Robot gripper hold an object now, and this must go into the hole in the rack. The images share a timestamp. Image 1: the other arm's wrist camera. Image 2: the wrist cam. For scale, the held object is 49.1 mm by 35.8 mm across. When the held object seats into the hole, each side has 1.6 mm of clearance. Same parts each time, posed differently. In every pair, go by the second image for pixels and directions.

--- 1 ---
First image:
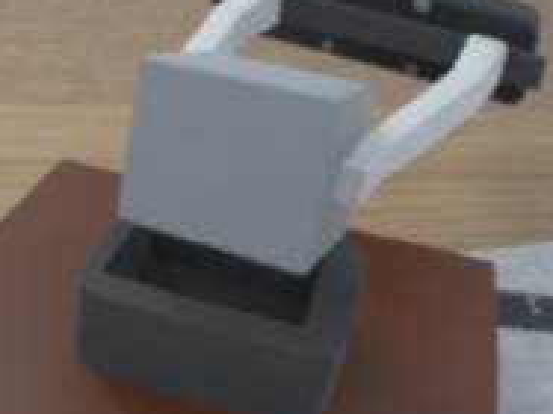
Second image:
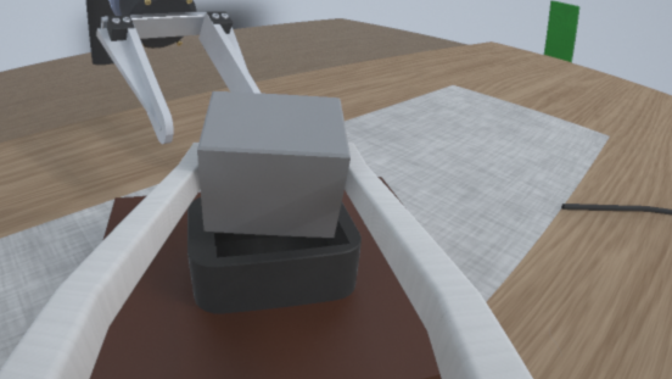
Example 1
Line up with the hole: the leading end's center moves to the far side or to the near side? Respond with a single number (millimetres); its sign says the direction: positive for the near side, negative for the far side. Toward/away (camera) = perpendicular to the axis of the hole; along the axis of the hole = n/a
-0.1
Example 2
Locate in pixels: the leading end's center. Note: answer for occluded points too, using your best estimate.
(270, 202)
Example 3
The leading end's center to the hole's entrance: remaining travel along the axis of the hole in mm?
10.0 mm

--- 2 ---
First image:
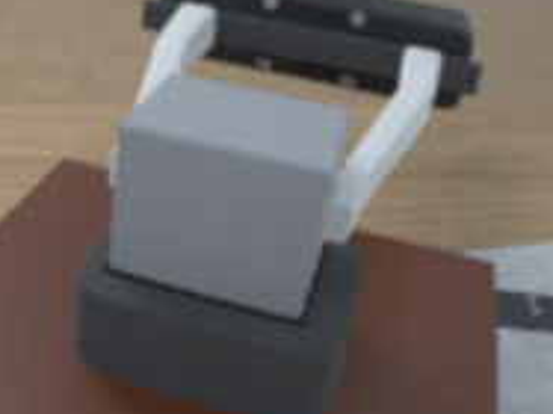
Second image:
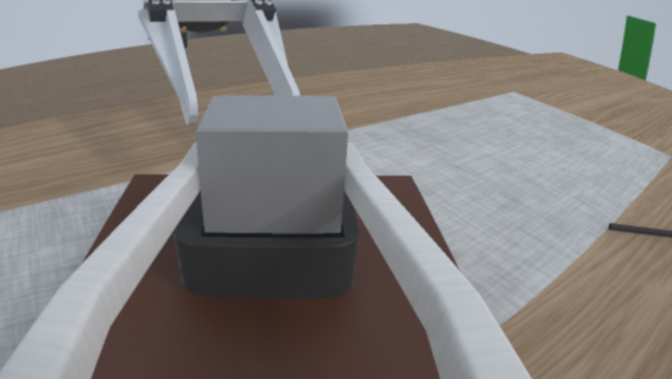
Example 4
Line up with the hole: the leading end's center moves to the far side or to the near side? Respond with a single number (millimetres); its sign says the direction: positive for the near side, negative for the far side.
0.0
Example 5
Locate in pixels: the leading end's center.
(273, 208)
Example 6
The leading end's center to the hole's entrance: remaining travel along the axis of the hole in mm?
0.1 mm

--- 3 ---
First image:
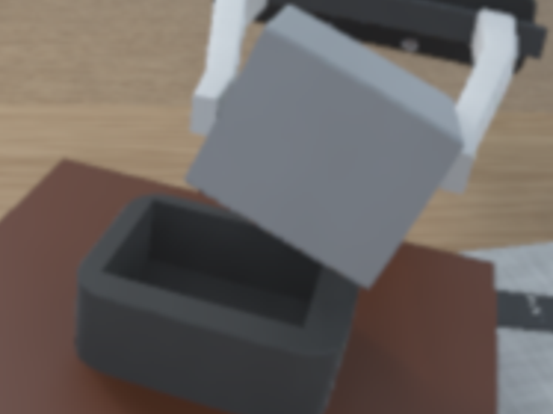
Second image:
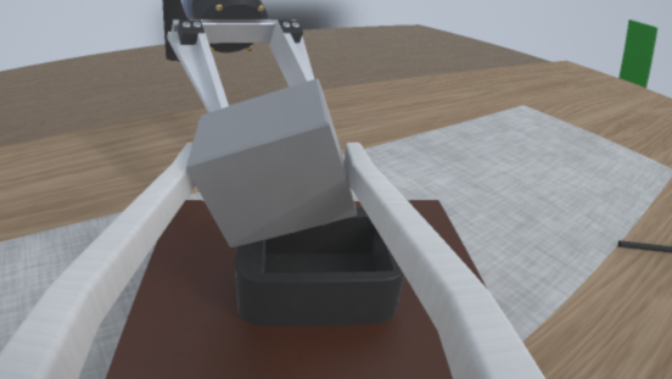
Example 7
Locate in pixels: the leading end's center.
(291, 203)
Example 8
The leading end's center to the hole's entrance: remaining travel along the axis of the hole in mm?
19.5 mm
